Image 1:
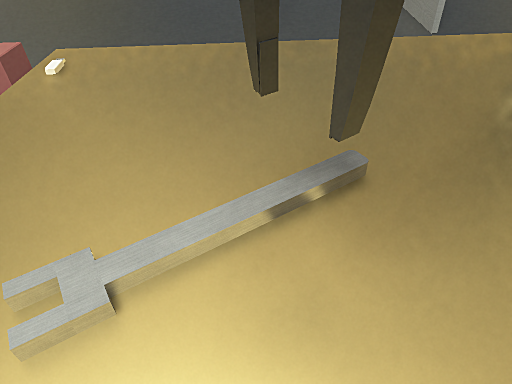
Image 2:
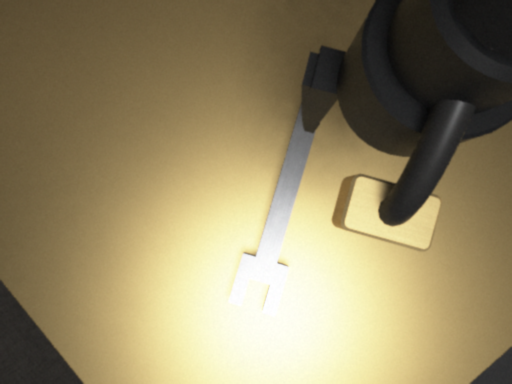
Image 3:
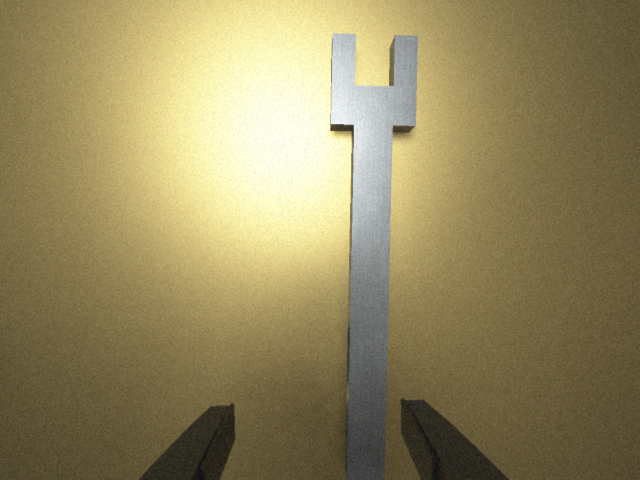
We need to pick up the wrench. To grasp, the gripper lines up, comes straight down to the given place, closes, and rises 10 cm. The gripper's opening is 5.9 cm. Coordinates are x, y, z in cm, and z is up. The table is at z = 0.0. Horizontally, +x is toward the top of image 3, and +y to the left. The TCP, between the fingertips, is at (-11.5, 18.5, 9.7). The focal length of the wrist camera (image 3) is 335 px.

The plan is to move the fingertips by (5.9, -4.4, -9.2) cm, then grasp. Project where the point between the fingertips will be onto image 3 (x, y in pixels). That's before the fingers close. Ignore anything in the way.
(386, 242)

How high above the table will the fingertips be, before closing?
0.5 cm

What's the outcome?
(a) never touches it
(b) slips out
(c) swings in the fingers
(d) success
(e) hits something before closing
d
